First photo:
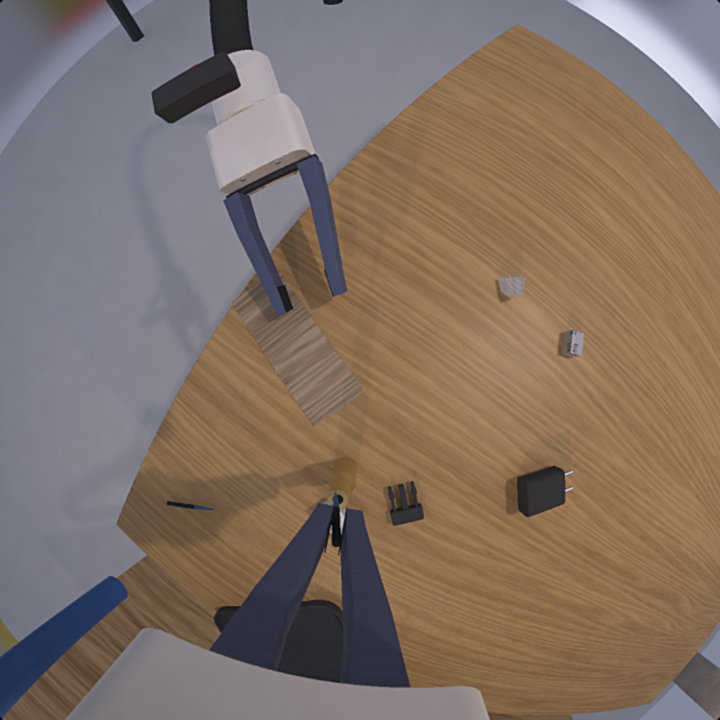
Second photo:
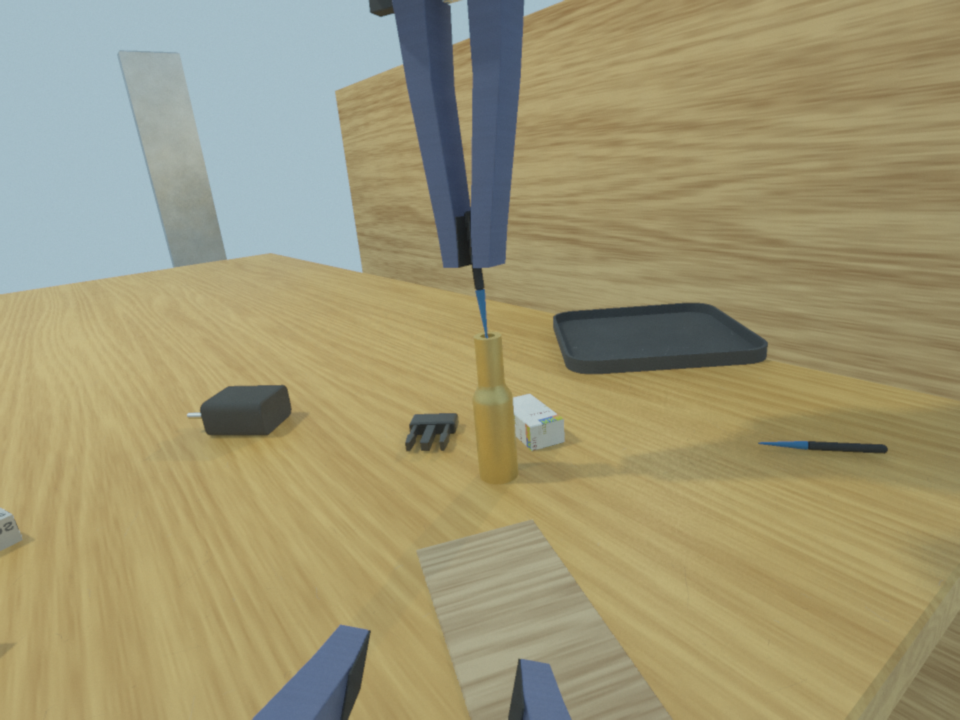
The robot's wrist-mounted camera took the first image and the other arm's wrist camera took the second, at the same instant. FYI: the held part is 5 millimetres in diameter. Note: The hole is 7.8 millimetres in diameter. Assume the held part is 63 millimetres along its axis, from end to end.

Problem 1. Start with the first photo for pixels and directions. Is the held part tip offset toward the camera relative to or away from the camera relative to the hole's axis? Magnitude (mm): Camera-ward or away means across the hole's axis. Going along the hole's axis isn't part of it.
4.9 mm toward
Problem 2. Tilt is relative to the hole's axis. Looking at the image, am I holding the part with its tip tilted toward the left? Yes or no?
Yes
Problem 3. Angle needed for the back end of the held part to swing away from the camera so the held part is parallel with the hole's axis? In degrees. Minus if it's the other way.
-4
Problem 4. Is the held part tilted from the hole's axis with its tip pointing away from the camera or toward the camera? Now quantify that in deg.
4 degrees toward
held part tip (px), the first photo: x=335, y=492
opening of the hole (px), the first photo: x=337, y=499
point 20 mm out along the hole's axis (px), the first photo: x=335, y=510
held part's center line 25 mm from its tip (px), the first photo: x=335, y=509
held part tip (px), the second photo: x=486, y=338
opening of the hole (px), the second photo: x=487, y=335
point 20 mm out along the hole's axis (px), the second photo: x=484, y=297
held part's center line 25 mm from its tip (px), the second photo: x=479, y=289
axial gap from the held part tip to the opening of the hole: 0.2 mm
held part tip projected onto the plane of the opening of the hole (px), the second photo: x=486, y=338
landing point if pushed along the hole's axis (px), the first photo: x=335, y=492
